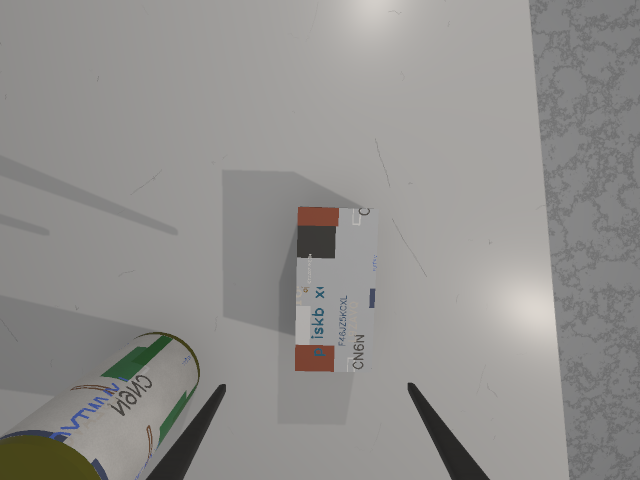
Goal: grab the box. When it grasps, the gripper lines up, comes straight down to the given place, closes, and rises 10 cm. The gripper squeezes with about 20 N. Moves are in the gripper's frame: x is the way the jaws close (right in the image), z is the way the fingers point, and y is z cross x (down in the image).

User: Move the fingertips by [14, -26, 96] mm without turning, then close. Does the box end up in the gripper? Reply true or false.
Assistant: true

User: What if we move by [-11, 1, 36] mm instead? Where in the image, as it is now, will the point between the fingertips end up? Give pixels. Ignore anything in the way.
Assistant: [295, 350]
